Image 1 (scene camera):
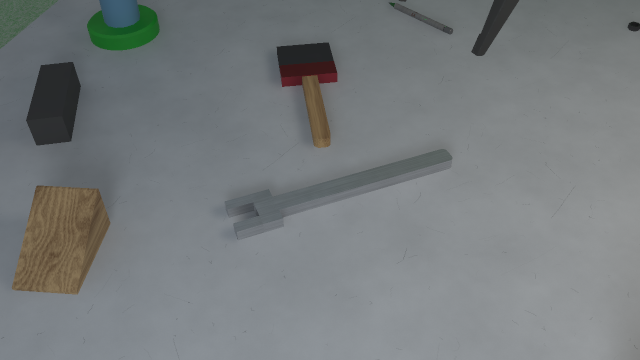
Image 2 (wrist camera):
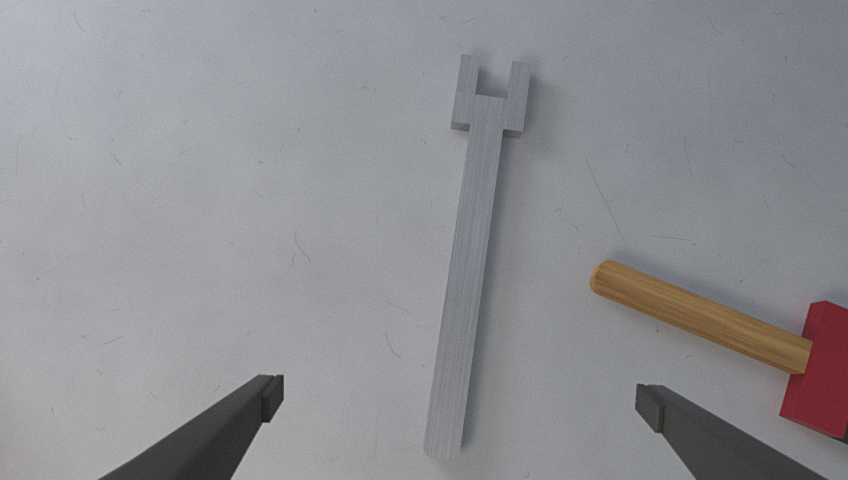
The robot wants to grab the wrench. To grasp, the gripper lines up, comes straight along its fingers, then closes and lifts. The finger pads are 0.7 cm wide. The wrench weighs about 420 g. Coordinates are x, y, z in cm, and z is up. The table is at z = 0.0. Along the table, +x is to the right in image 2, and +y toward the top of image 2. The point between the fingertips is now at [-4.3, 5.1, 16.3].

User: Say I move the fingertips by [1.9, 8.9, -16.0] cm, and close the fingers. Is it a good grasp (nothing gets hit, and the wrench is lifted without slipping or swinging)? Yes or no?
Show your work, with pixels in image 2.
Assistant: Open fingertips: [388, 221] and [558, 225]
Their height above the table: 0.3 cm
Way in: clear.
The fingers overlap it by 1.0 cm from their tips.
Width at the pads: 1.9 cm
Once gripped, the pads press on it about 5° from head-on.
Weight: about 420 g
Center of mass: [472, 227]
The pads can hold that.
Answer: Yes

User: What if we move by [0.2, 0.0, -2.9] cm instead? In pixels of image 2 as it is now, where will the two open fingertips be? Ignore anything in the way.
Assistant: [310, 385] and [610, 392]

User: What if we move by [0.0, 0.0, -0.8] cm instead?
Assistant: [290, 386] and [625, 395]
